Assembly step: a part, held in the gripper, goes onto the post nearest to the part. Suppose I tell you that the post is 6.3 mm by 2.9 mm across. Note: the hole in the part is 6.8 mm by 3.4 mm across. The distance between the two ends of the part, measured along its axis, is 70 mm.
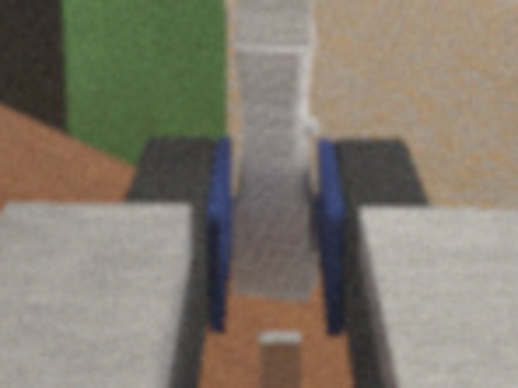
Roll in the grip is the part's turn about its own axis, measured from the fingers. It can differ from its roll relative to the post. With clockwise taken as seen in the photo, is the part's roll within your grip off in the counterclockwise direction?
No
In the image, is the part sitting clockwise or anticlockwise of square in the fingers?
clockwise
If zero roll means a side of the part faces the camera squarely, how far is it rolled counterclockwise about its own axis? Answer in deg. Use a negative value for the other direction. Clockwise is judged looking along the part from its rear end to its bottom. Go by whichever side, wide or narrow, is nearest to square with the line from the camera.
-15
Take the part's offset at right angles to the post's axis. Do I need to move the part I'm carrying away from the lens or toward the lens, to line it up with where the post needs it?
I need to move it toward the lens.
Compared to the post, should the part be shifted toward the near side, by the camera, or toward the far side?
Toward the near side, 3.3 mm.
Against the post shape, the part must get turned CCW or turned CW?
CCW
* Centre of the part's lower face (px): (275, 288)
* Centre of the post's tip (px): (279, 336)
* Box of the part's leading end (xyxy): [231, 273, 318, 305]
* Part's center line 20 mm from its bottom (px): (274, 167)
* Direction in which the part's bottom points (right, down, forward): [0.03, 0.98, 0.20]
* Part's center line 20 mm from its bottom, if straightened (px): (274, 167)
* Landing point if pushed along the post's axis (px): (275, 326)
